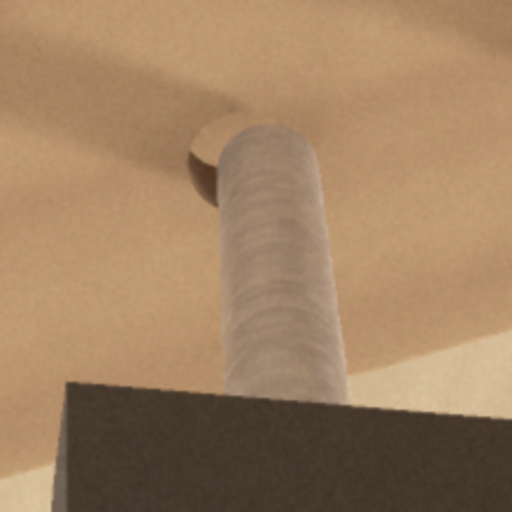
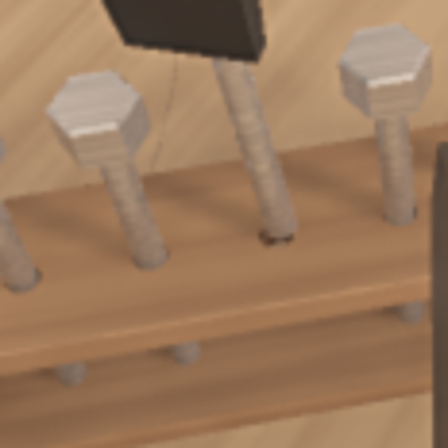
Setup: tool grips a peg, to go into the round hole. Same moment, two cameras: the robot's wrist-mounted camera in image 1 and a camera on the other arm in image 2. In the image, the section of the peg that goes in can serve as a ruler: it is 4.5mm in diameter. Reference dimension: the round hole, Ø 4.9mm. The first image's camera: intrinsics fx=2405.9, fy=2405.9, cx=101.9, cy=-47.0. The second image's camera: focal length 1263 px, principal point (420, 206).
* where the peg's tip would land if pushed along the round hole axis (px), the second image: (283, 233)
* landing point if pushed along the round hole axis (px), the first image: (263, 156)
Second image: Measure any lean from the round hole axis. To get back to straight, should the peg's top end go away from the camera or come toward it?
Toward
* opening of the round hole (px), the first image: (242, 162)
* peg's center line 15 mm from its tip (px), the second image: (259, 154)
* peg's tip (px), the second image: (282, 226)
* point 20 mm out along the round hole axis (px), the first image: (293, 377)
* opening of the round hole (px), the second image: (276, 234)
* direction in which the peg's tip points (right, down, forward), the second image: [0.12, 0.66, 0.75]
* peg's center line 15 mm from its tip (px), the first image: (279, 312)
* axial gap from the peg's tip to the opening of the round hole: 1.7 mm
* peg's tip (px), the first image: (267, 171)
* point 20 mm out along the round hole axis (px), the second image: (255, 144)
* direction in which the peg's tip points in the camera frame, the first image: [0.04, -0.27, 0.96]
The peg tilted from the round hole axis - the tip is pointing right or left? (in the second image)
right
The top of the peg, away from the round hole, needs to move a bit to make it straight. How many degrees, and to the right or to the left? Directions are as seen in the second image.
3° to the right
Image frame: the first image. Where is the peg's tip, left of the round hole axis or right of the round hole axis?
right
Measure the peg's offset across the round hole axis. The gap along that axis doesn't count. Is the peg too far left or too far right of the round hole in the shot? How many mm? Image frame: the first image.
Right, 1.0 mm
